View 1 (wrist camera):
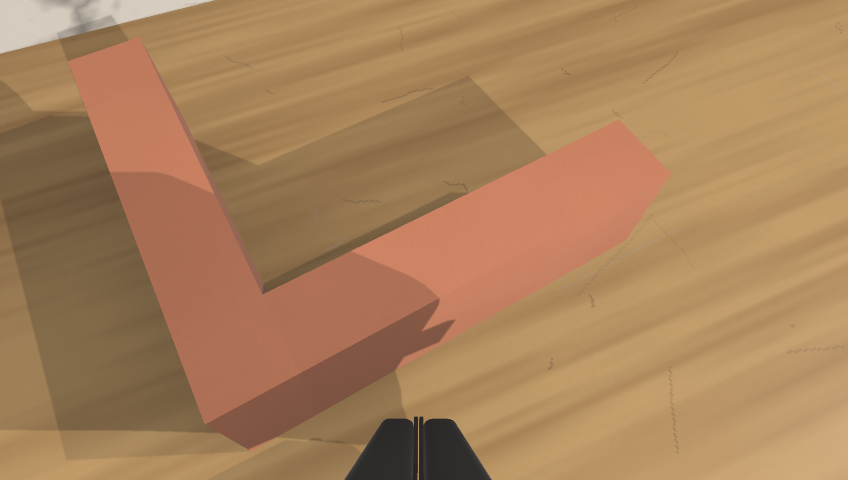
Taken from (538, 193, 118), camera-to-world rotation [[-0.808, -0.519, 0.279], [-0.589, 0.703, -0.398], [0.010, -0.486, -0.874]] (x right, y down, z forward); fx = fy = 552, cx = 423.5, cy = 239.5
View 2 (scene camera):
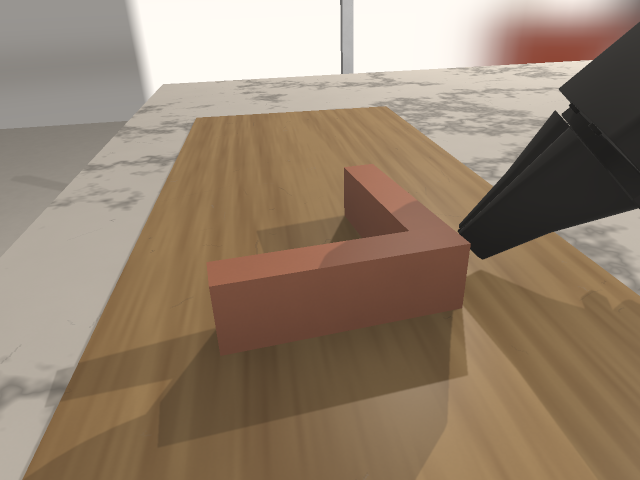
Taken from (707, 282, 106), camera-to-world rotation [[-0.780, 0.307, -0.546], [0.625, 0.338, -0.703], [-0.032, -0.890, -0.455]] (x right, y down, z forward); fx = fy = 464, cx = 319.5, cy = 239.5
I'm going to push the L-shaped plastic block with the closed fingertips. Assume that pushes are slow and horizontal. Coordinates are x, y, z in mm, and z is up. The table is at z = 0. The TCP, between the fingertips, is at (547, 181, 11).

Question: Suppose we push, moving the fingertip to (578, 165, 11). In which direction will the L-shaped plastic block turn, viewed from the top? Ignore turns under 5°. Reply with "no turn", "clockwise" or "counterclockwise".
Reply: no turn

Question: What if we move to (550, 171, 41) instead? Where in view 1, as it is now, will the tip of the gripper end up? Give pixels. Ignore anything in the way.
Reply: (444, 350)
